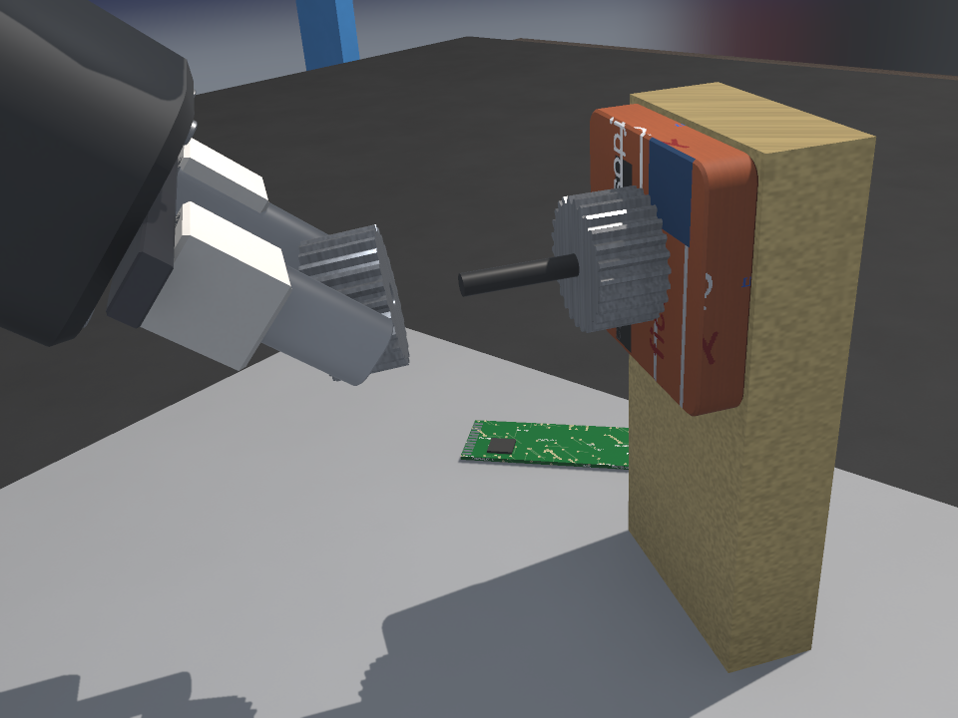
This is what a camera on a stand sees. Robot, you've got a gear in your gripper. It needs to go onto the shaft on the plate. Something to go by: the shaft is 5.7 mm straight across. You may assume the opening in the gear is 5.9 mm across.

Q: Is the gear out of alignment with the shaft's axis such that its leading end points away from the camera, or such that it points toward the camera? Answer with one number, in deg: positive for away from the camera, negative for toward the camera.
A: -13

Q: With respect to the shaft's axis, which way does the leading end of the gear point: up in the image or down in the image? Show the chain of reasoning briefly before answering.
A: Leading end at (392, 295)
10 mm back along its center line: (350, 304)
If it were straight, that would be at (350, 302)
The difference has a component of 2.2 px down in the image
At about 4.31 px/mm, that's 2.2 / 4.31 = 0.5 mm
Its back end leans asin(0.5 / 10) = 3° that way, so its leading end points up in the image
So: up

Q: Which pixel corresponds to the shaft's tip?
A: (461, 285)

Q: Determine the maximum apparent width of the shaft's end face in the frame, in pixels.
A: 24 px

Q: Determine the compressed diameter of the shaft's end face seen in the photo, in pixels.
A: 5 px

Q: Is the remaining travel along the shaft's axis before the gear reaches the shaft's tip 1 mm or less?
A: no

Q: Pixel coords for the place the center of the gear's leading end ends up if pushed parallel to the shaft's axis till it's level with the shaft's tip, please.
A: (461, 283)

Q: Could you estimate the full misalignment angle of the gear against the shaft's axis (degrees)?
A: 13°
